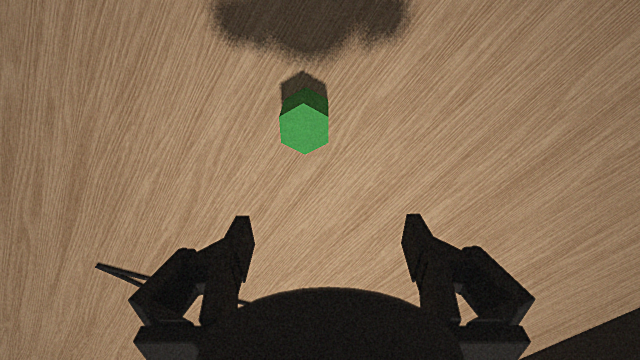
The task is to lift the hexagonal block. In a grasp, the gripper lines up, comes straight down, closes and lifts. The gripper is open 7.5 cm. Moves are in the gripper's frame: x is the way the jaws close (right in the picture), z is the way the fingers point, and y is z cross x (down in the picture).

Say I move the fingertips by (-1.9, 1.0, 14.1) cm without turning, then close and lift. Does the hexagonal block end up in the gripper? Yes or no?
Yes
